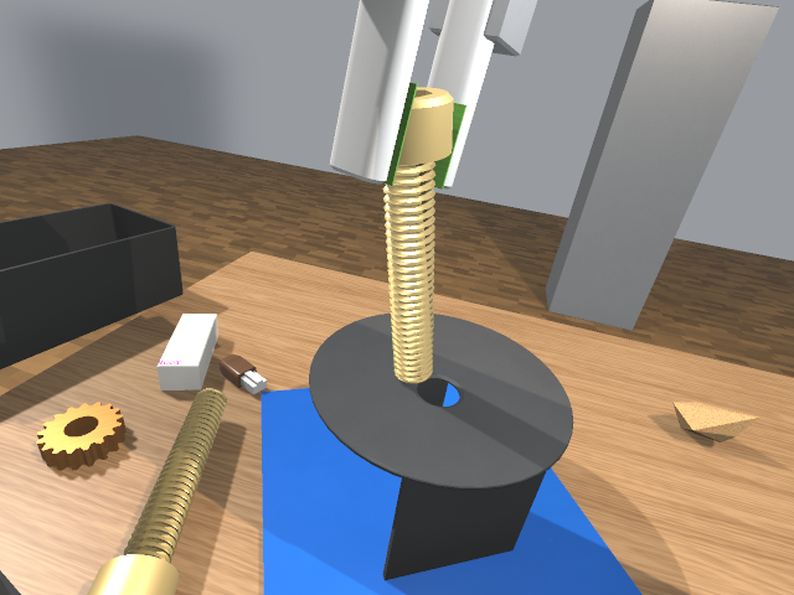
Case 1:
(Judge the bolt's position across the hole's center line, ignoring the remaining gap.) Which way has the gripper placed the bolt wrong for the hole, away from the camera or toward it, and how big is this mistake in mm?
Away from the camera, 6.0 mm.
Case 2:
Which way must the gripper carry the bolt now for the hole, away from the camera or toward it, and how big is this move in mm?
Toward the camera, 6.0 mm.
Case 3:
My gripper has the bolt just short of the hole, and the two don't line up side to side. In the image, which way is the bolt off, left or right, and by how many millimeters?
Left, 14.1 mm
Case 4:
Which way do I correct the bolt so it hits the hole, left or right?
right
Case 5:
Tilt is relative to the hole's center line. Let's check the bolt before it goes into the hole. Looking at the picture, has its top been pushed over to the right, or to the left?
Left
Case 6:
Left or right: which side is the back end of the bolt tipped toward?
Left
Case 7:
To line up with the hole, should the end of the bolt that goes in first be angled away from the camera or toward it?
toward
